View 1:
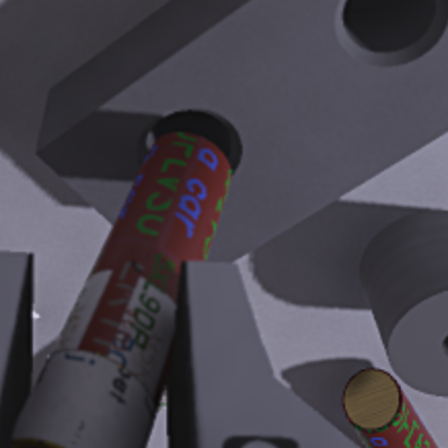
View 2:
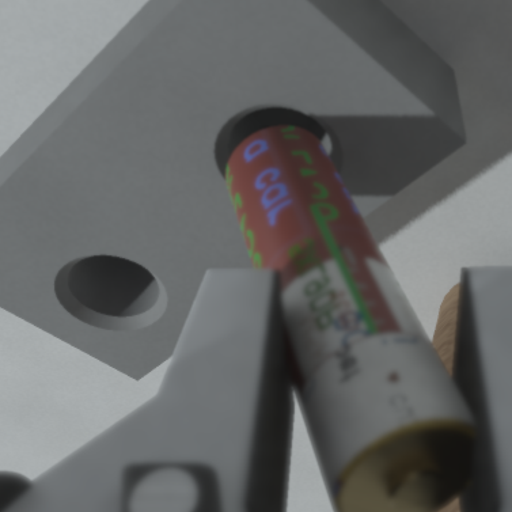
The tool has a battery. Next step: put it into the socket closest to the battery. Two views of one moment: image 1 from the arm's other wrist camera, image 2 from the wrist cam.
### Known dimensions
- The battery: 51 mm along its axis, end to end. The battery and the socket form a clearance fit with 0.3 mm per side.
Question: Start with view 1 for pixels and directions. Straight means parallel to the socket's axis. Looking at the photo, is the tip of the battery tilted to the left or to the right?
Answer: To the right.
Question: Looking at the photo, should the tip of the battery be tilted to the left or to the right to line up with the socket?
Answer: To the left.
